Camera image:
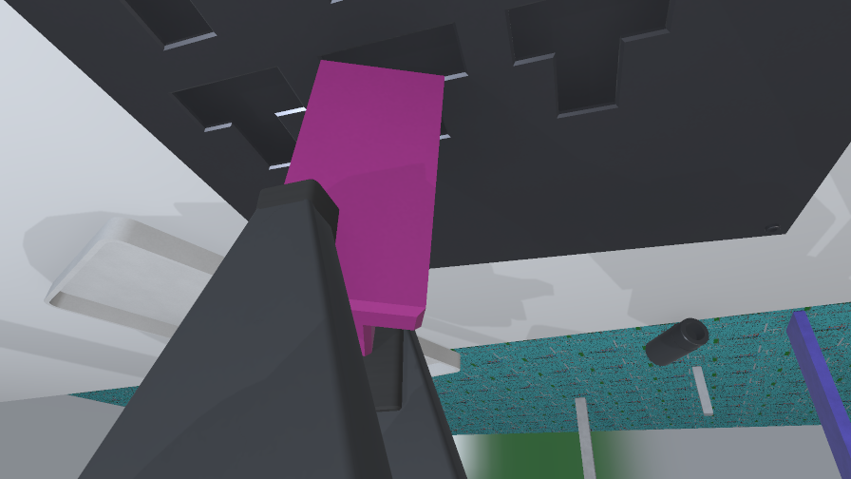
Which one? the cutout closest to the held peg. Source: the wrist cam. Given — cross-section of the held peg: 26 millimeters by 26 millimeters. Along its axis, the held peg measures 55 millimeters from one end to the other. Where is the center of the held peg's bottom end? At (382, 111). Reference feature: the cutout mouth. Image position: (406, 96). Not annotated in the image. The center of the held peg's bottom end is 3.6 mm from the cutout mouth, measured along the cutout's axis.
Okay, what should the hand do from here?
Twist the held peg 22° anticlockwise, as seen from its tail end. Shift the held peg 5.1 mm to the right and 2.0 mm nearer to the camera. Then guide it straight in.
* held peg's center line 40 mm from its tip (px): (357, 259)
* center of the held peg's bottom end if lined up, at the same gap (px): (405, 107)
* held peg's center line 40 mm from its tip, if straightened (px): (363, 259)
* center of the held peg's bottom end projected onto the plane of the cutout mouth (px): (384, 100)
